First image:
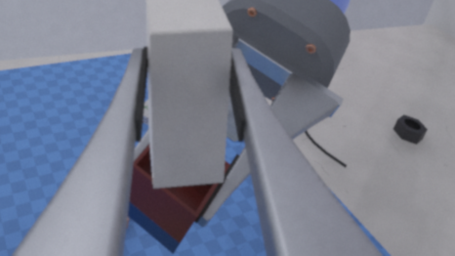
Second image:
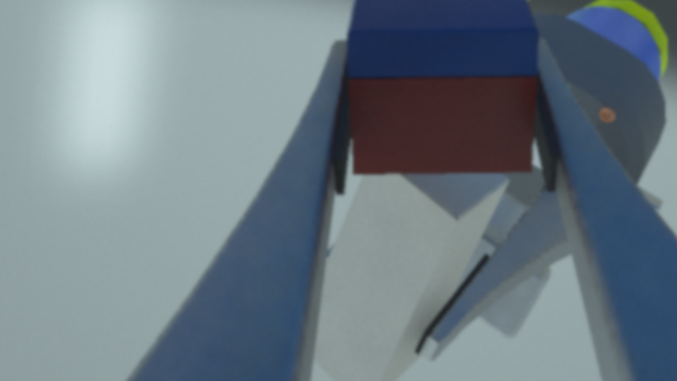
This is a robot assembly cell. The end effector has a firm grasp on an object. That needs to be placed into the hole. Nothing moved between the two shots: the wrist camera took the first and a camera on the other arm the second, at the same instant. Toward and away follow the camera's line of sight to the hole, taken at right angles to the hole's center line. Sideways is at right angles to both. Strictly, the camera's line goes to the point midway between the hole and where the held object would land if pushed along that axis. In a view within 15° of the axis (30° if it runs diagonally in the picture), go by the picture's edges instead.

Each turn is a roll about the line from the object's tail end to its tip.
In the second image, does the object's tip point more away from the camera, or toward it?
toward
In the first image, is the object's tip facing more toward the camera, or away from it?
away
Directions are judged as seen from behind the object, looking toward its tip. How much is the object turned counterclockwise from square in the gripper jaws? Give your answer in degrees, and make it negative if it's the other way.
+6
